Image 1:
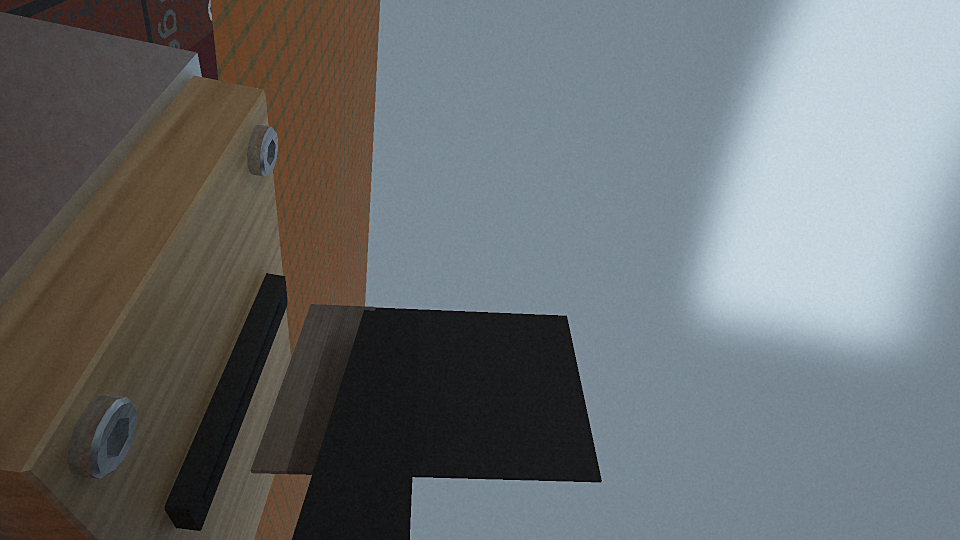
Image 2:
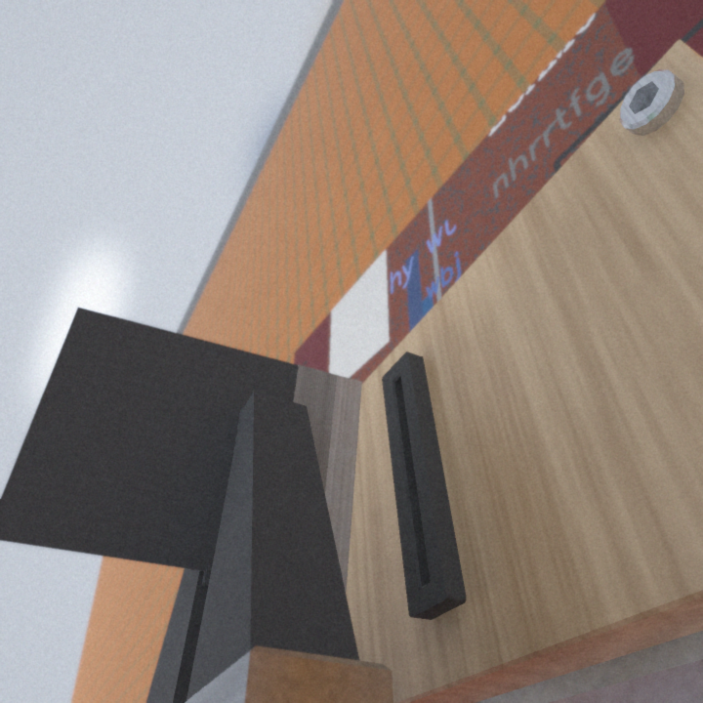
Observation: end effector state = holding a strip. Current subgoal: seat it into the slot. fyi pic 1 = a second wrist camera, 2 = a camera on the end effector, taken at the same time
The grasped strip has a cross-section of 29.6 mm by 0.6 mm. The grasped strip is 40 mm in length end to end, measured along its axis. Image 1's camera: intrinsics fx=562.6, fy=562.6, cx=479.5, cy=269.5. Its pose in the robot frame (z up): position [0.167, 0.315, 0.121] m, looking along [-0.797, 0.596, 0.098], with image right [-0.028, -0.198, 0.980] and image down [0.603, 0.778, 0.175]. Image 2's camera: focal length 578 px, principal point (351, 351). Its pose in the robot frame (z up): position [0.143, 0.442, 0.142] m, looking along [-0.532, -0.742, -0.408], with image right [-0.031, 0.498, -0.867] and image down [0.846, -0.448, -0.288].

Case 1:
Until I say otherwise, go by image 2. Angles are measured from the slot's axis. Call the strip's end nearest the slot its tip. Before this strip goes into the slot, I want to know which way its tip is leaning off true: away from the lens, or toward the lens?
Toward the lens
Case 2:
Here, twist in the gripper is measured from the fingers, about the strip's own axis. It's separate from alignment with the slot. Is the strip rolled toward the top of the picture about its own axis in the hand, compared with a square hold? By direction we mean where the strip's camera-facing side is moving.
No
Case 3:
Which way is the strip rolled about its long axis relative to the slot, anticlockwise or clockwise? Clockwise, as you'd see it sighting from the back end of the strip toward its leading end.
Clockwise
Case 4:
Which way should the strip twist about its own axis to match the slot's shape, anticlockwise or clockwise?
Anticlockwise
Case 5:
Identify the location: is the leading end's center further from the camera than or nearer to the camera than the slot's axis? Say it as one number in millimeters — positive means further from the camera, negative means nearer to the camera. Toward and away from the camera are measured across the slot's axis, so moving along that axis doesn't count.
4.2
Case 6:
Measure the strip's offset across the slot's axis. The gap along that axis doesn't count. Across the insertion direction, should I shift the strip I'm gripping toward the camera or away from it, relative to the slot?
I should shift it toward the camera.
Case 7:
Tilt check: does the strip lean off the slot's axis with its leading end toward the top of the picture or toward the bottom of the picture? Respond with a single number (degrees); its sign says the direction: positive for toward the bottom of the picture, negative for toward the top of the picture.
-1
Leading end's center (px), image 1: (285, 375)
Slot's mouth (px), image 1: (248, 387)
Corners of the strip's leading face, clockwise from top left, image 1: (309, 306), (310, 309), (253, 468), (252, 464)
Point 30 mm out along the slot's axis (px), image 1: (458, 419)
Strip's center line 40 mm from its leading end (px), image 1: (579, 386)
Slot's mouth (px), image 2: (408, 467)
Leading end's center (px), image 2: (354, 477)
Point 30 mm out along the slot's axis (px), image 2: (190, 413)
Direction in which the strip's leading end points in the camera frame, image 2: [0.92, 0.26, 0.28]
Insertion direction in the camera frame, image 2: [0.87, 0.29, 0.41]
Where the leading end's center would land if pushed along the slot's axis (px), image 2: (388, 485)
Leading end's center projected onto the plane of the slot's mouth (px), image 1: (243, 368)
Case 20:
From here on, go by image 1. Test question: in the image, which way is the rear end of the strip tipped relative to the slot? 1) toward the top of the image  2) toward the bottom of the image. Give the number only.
1
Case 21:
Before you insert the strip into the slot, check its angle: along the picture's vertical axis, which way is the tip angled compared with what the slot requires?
Down
